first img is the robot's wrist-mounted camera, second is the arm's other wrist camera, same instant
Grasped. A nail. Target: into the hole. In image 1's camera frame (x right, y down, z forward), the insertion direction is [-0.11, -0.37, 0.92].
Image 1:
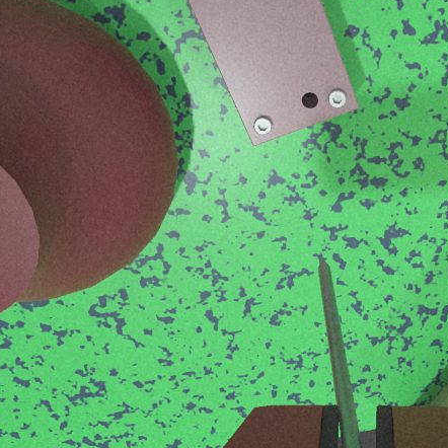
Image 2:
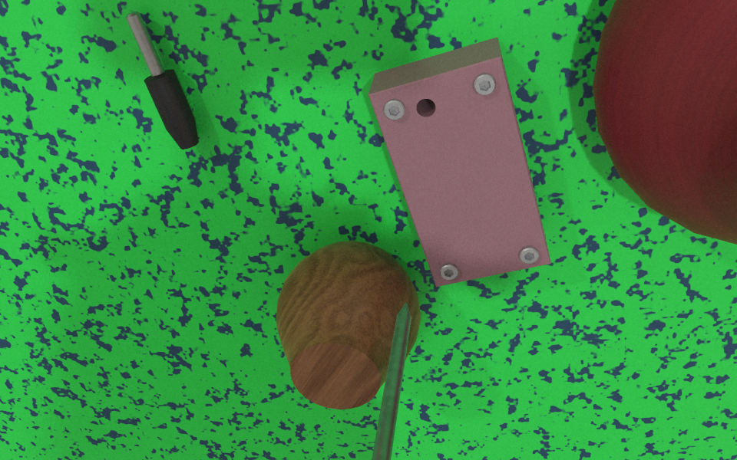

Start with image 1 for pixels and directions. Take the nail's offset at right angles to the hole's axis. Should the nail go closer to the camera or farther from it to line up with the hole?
Closer
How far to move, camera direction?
4.4 mm toward the camera.
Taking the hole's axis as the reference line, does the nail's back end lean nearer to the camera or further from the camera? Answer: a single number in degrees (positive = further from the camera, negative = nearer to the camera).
1
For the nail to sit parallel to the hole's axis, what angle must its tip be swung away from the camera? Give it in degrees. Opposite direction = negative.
1
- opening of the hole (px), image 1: [310, 100]
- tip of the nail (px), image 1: [322, 259]
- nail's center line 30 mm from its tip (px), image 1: [343, 388]
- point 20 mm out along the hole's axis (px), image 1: [311, 119]
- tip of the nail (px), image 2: [406, 303]
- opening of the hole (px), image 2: [425, 107]
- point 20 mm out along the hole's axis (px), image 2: [422, 139]
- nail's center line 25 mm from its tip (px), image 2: [384, 440]
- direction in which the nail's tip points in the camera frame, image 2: [0.15, -0.52, 0.84]
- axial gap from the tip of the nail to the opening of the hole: 86.7 mm
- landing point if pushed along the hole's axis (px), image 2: [426, 91]
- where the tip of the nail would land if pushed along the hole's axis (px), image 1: [310, 114]
